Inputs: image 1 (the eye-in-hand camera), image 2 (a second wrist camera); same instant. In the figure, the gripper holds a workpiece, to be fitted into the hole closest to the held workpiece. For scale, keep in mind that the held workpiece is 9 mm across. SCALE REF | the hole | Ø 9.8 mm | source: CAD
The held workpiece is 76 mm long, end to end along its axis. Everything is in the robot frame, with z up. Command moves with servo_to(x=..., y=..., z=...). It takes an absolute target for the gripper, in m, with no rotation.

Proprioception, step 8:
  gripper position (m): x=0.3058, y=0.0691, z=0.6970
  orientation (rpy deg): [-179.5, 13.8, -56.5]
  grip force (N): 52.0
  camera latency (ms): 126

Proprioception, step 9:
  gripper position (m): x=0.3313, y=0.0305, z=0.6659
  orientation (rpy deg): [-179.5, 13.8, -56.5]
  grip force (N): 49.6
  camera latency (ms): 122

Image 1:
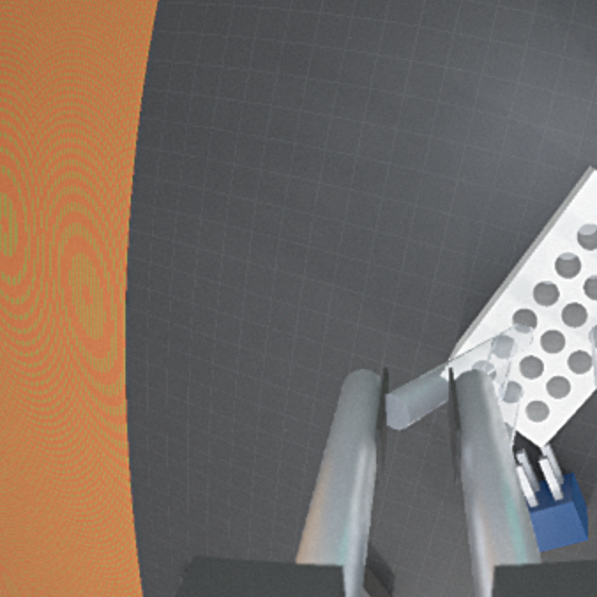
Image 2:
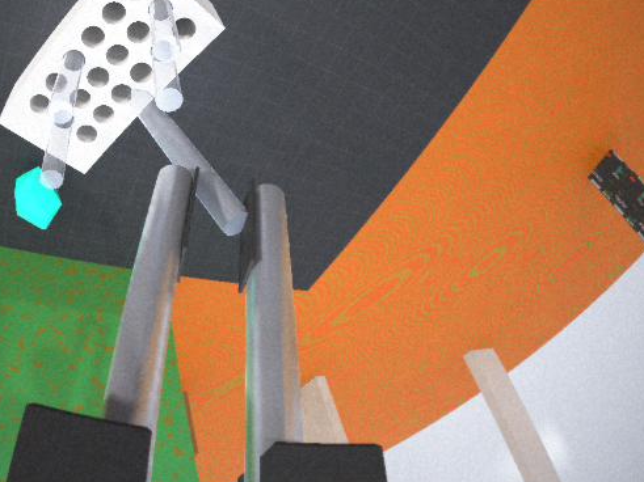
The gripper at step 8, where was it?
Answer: x=0.3058, y=0.0691, z=0.6970
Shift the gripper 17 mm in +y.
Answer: servo_to(x=0.3313, y=0.0475, z=0.6659)
